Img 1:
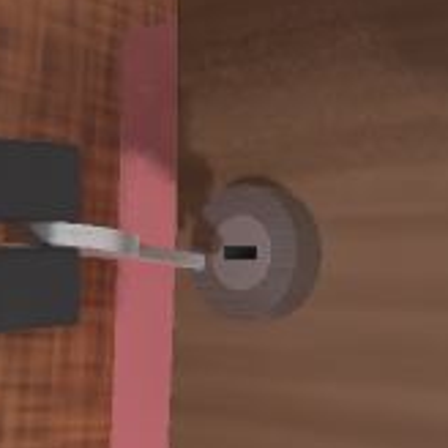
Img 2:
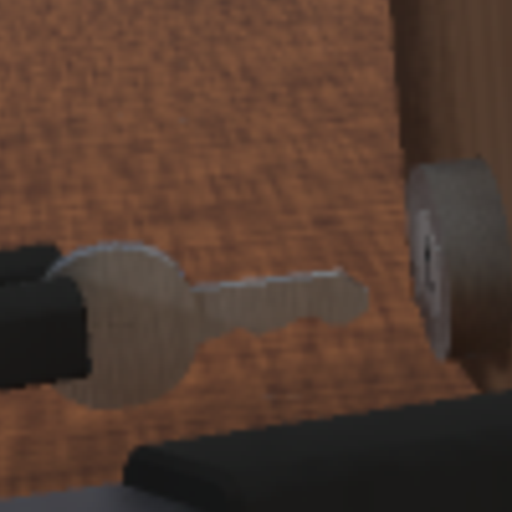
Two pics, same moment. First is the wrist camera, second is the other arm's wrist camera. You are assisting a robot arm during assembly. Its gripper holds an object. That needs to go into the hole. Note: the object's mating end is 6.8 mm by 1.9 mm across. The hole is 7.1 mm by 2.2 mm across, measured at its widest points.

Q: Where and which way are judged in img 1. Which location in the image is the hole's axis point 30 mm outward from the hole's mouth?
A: x=116, y=244

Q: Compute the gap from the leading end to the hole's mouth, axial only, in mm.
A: 7.9 mm

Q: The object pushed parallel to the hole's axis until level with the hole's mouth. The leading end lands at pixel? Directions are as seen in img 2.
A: x=433, y=288

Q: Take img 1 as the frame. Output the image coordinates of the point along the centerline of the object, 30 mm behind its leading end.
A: x=67, y=239

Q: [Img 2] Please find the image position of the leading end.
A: x=367, y=297

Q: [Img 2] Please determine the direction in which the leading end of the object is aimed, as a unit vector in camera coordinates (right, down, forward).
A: [0.99, -0.09, 0.13]

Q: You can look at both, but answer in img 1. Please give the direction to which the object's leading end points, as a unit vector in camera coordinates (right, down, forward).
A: [0.77, 0.13, 0.63]

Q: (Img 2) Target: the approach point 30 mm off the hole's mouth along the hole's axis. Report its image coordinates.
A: x=175, y=297

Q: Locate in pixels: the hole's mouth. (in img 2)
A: x=428, y=263

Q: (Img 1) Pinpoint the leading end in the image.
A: x=199, y=262

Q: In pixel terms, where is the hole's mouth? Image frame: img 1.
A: x=240, y=252

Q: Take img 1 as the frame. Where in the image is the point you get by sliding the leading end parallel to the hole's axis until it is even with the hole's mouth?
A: x=228, y=264

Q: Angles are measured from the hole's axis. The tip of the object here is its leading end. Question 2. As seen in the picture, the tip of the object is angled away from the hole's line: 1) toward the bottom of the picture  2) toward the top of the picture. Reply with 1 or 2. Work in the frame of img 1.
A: 1

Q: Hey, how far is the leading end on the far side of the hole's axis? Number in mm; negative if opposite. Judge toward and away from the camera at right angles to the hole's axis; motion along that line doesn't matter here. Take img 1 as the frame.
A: 2.4

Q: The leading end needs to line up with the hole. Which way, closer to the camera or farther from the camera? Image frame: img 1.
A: closer

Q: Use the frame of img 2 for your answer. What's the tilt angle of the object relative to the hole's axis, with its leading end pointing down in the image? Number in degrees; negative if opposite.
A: 2

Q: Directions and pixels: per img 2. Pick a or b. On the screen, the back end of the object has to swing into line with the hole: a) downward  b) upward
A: a

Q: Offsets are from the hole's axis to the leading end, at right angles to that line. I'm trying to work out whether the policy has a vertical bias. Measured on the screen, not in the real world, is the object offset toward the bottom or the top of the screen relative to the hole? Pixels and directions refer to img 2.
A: Bottom

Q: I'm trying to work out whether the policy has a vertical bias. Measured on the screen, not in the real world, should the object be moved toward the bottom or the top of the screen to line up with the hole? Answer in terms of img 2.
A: Top
